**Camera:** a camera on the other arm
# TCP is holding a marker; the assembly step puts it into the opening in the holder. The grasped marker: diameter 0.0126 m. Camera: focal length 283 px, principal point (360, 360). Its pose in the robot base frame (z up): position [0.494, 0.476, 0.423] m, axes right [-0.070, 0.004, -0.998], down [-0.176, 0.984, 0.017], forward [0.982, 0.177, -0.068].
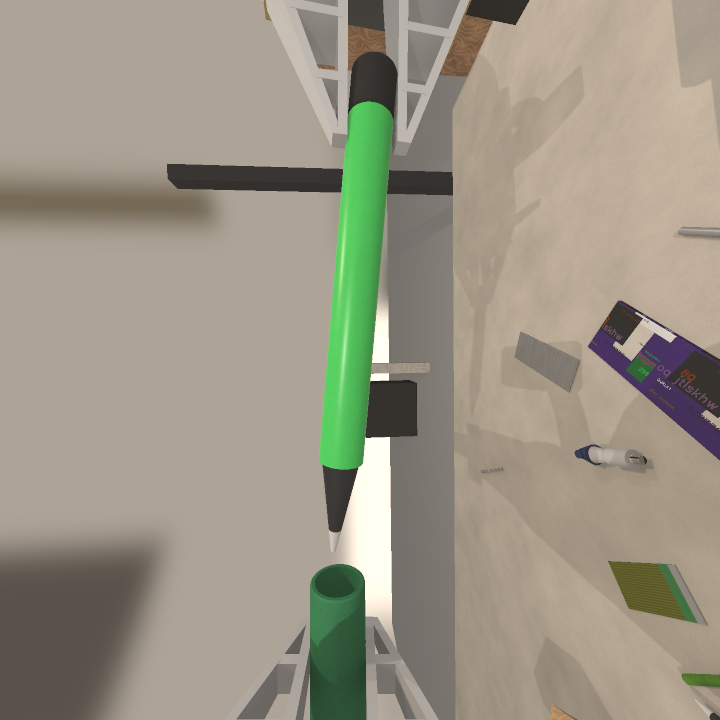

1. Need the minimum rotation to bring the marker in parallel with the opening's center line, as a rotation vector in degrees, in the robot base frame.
[-5, -1, 6]
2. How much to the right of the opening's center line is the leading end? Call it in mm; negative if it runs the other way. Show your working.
Leading end at (333, 550), opening at (337, 580)
Gap along the axis ≈ 9.2 mm
Pushed straight in, it lands at (333, 584)
Its miss has a component of 4.4 px to the left
Scale that way ≈ 3.51 px/mm
Offset = 4.4 / 3.51 = 1.3 mm
Answer: -1.3
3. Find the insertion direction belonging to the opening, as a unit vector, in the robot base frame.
[-0.25, 0.97, 0.01]
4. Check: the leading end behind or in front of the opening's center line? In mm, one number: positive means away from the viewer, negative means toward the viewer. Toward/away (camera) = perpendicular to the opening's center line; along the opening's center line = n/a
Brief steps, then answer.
Leading end at (333, 550), opening at (337, 580)
Gap along the axis ≈ 9.2 mm
Pushed straight in, it lands at (333, 584)
Its miss has a component of 3.8 px toward the viewer
Scale that way ≈ 2.46 px/mm
Offset = 3.8 / 2.46 = 1.5 mm
Answer: -1.5
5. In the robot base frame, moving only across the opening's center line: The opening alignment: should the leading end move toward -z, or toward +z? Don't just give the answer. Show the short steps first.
Move to the right ≈ 1.2 mm, along [0.02, 0.02, -1.00]
Move away from the viewer ≈ 1.5 mm, along [0.97, 0.25, 0.02]
z: 1.2 × -1.0 + 1.5 × 0.02 = -1.2 mm
Answer: -z
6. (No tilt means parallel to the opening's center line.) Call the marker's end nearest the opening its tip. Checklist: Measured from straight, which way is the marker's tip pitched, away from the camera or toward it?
The tip is pitched 6° away from the camera.
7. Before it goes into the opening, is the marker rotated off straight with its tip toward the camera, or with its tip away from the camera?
It's rotated with its tip away from the camera.
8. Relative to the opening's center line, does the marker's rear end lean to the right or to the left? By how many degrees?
Right, 5°
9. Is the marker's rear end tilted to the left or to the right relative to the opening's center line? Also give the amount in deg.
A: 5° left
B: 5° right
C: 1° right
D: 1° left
B
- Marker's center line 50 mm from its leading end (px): (348, 377)
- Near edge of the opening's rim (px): (338, 597)
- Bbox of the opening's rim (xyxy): [315, 565, 360, 597]
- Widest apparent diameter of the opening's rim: 45 px
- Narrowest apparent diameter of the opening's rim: 31 px
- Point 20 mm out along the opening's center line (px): (337, 509)
